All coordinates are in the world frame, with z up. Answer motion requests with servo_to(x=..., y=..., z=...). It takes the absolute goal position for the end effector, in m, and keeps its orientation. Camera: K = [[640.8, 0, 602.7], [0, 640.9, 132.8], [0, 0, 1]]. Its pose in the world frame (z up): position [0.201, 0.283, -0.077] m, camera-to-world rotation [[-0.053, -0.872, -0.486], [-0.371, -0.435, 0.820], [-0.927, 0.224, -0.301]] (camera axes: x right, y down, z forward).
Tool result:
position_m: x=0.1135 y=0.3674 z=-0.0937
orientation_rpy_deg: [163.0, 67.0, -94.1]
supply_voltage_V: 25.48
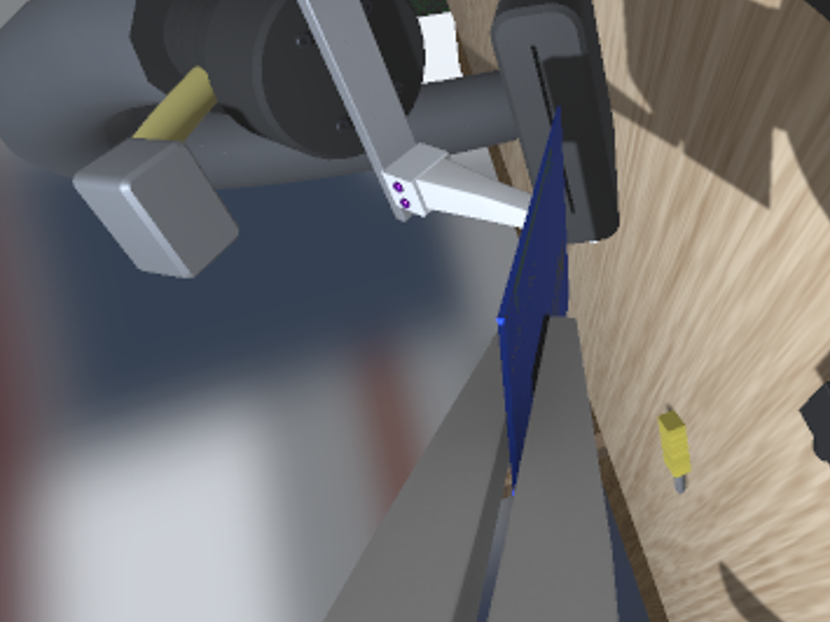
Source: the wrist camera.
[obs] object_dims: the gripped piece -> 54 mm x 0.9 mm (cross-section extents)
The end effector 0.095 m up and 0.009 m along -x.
servo_to(x=0.1045, y=0.3674, z=0.0013)
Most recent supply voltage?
25.48 V
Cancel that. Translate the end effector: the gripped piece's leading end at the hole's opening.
servo_to(x=0.1283, y=0.3774, z=-0.0960)
